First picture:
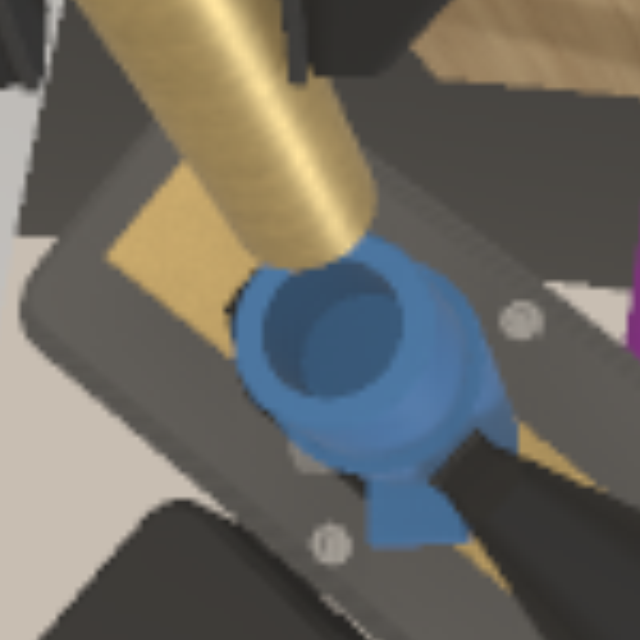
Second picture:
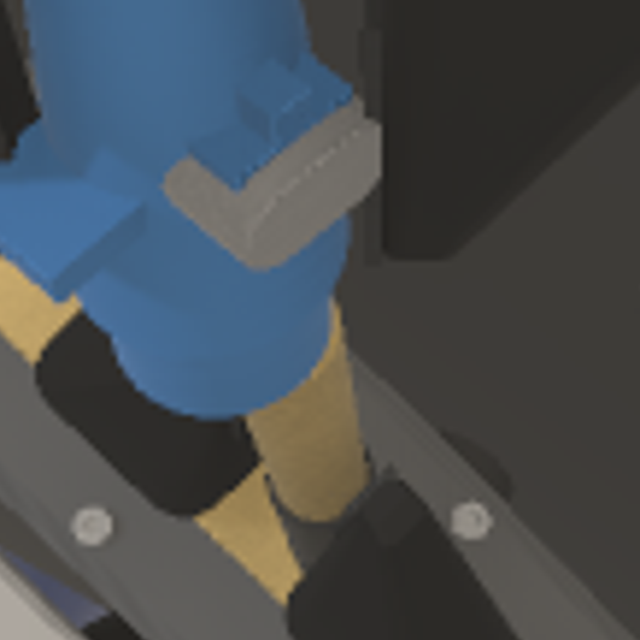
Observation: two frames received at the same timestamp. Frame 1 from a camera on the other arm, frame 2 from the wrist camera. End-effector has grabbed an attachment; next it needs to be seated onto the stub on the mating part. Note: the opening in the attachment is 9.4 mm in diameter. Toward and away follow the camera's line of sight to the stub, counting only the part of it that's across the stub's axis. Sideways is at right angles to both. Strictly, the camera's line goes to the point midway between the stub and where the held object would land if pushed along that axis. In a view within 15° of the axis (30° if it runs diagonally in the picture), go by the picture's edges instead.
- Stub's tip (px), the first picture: (302, 204)
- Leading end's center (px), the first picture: (331, 328)
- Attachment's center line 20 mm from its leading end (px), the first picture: (405, 391)
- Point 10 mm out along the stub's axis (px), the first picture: (338, 269)
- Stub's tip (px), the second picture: (277, 330)
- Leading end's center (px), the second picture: (222, 320)
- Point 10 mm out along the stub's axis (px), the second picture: (261, 277)
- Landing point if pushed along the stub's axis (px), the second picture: (242, 373)
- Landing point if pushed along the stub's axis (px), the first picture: (292, 263)
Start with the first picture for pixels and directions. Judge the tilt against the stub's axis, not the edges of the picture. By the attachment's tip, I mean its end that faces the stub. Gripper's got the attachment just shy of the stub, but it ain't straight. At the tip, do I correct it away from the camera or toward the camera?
Away
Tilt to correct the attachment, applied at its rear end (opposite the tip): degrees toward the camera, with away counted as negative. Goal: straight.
4°
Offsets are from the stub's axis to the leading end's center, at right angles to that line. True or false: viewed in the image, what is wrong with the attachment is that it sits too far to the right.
False
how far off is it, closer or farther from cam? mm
closer, 3 mm
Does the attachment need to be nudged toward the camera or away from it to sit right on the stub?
Away from it
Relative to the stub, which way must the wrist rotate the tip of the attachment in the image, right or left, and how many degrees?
Right, 7 degrees
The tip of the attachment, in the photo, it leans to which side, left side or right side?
left
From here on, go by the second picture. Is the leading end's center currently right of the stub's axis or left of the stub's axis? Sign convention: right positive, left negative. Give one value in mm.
-3
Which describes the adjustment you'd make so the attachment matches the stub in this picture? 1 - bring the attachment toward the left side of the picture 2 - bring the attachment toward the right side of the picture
2
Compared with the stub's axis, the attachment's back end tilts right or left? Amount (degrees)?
4 degrees right
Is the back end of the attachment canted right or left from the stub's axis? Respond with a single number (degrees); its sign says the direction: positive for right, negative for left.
4
